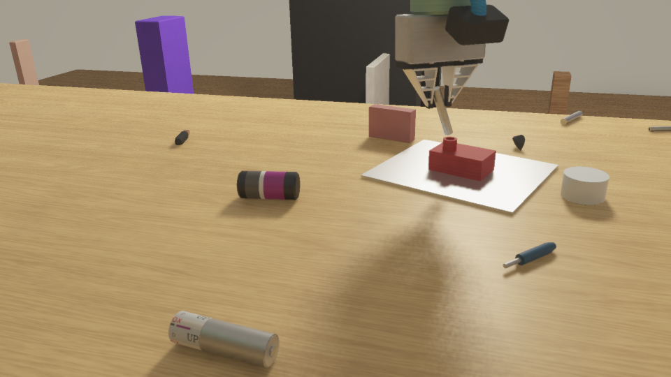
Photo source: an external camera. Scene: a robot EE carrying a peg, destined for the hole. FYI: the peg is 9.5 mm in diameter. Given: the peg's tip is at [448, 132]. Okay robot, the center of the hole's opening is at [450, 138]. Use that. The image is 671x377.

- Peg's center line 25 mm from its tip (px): [442, 113]
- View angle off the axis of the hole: 72°
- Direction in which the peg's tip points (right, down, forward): [0.36, 0.80, 0.49]
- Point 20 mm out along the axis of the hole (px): [451, 121]
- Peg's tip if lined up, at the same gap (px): [450, 129]
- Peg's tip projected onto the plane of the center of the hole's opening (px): [448, 141]

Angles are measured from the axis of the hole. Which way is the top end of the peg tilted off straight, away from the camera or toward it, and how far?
Toward the camera, 12 degrees

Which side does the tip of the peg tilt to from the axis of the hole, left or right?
Right

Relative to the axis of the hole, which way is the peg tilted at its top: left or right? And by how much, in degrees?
18° left

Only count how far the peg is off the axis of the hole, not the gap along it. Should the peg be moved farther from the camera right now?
Yes

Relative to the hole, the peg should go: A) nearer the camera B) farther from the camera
B
